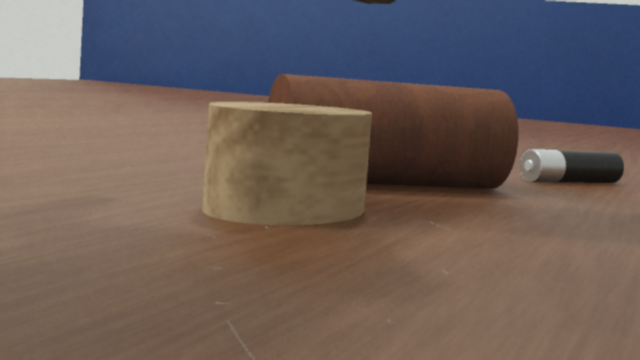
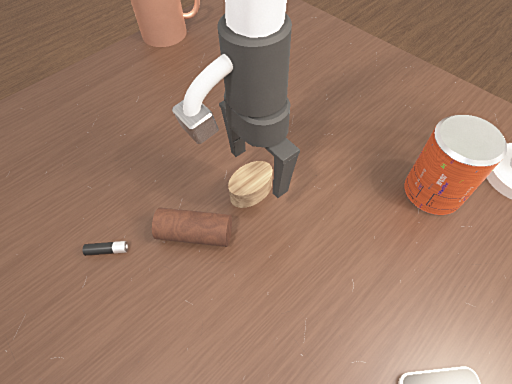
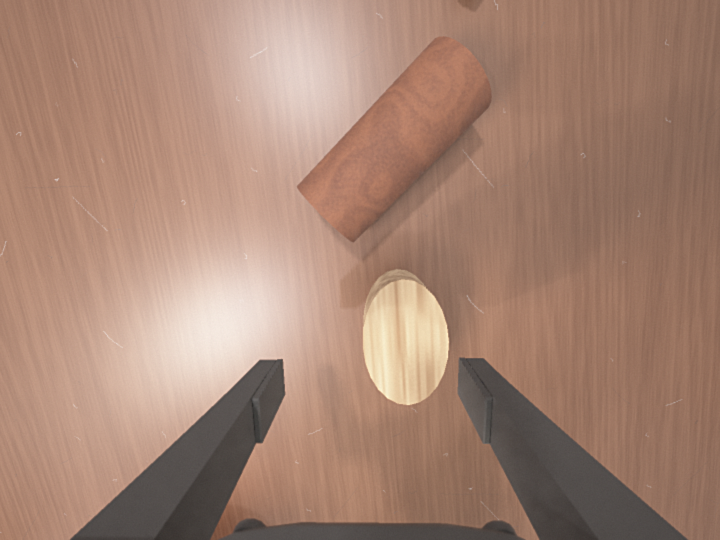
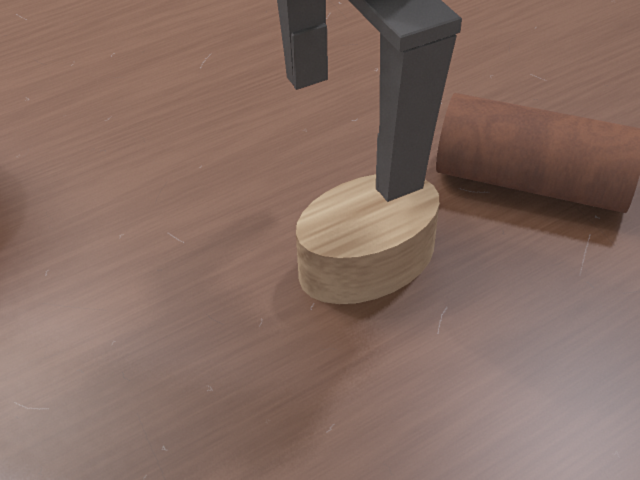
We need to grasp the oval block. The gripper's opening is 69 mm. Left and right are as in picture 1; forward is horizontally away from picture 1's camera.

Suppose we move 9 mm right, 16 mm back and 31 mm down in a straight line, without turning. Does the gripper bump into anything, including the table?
No.
